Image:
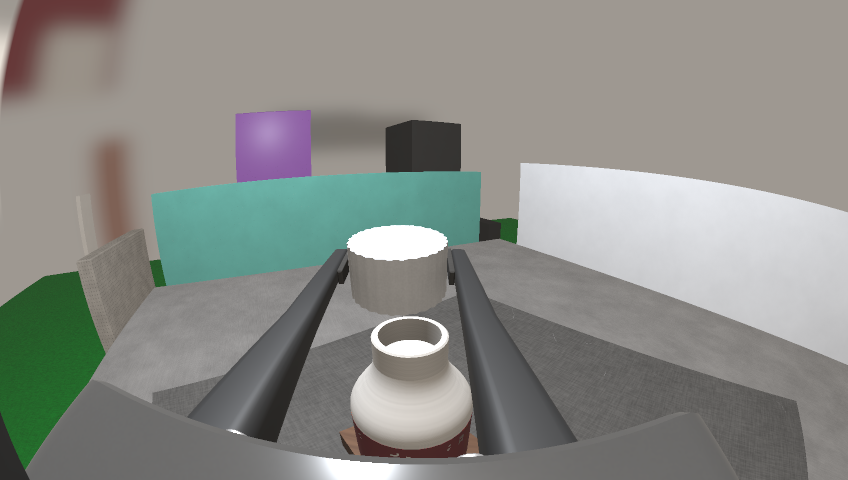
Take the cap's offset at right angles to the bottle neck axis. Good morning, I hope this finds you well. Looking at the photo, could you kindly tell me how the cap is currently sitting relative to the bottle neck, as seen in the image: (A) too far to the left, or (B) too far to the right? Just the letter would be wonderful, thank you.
A
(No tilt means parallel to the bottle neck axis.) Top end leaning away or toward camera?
toward
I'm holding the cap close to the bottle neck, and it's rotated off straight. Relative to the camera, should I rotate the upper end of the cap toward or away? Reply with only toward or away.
away
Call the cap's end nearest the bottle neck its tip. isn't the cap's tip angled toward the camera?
no
